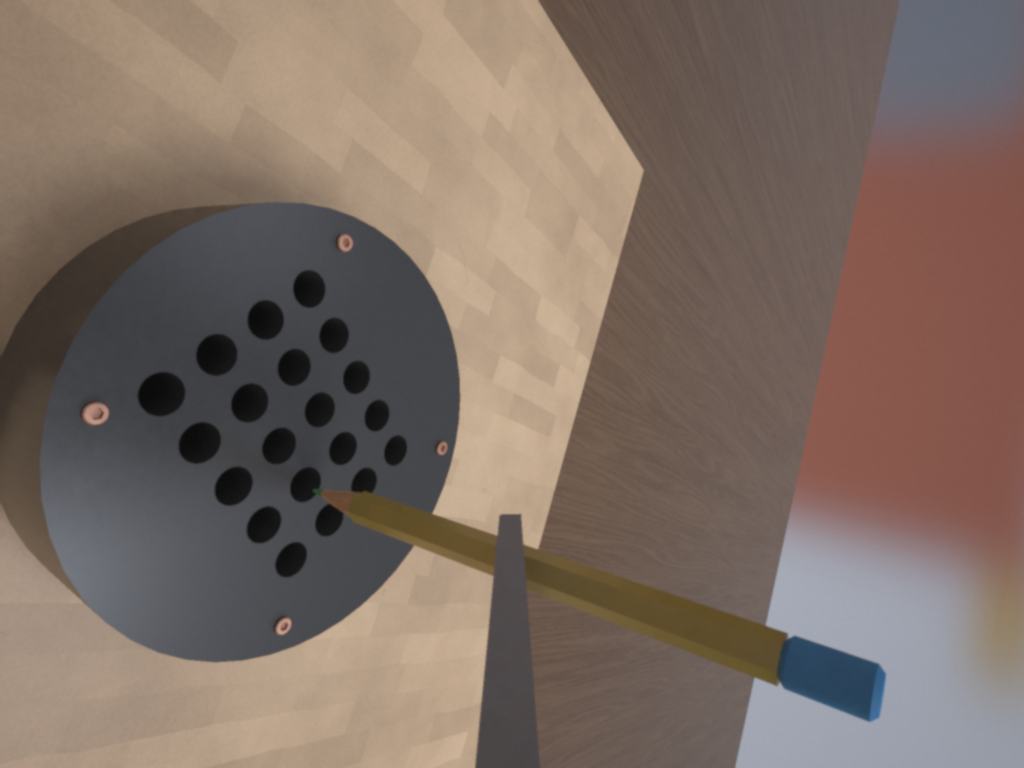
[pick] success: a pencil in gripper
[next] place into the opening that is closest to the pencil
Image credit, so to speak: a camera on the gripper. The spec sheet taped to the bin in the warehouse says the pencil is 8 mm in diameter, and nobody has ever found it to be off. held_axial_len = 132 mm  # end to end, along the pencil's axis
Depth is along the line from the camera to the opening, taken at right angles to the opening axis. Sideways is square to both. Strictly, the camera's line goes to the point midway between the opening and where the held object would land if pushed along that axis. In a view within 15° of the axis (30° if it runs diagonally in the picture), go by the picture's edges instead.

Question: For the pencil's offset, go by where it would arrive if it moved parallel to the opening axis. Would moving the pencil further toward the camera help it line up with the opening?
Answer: Yes

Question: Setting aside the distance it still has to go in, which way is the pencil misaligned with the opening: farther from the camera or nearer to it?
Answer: Farther
